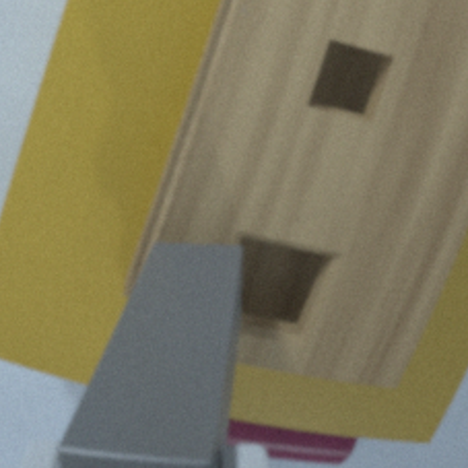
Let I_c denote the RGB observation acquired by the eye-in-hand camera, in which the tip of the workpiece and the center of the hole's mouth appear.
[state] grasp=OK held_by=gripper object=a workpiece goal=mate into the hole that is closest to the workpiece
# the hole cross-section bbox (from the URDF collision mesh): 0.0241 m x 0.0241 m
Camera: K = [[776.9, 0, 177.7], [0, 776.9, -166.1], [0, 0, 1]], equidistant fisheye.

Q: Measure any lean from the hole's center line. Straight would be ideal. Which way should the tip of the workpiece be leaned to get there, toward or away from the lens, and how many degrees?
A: Toward the lens, 5°
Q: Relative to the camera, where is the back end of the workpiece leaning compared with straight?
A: Toward the camera
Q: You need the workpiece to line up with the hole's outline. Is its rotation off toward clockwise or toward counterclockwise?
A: It's off toward counterclockwise.
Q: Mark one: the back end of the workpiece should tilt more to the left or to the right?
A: right
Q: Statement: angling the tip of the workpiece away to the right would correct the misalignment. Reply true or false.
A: false
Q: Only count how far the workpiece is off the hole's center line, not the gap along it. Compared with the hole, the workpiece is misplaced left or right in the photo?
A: Left
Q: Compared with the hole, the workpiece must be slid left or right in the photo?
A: Right
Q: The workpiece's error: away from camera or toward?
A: Toward the camera.
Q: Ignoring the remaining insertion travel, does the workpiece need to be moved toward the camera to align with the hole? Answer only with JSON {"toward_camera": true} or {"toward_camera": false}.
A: {"toward_camera": false}
